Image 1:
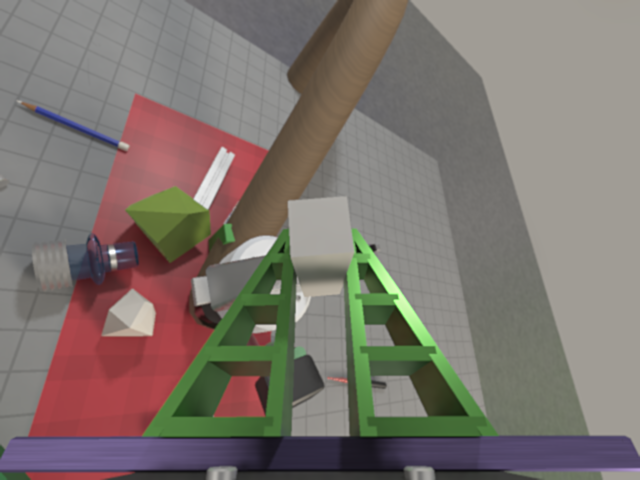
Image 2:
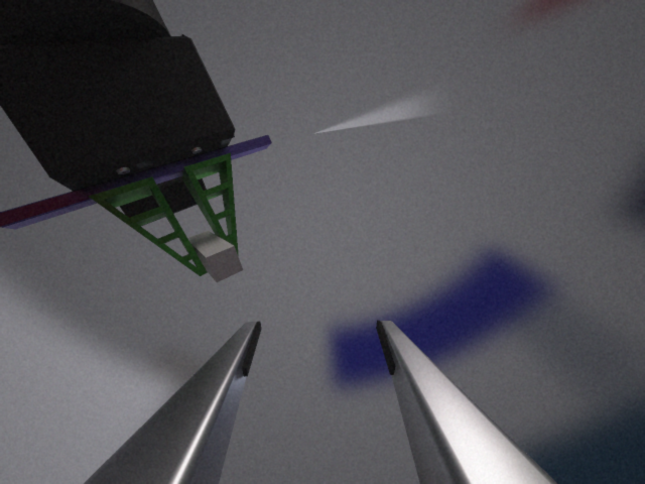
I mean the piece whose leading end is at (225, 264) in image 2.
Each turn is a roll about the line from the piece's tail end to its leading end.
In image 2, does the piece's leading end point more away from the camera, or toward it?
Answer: Toward
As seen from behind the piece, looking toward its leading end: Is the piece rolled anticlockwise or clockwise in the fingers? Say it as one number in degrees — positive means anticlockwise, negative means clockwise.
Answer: 5
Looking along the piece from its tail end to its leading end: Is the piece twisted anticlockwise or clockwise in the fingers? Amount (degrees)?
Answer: Anticlockwise, 5°
